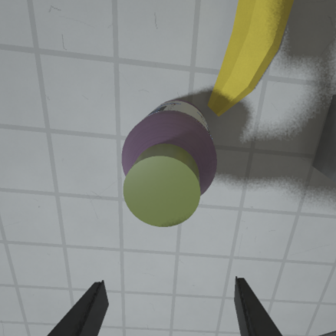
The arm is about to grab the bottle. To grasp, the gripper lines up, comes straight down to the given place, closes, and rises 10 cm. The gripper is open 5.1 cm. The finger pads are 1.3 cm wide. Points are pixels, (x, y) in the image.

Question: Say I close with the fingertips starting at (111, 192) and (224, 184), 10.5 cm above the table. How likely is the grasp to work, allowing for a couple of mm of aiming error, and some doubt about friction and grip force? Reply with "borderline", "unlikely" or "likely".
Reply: likely
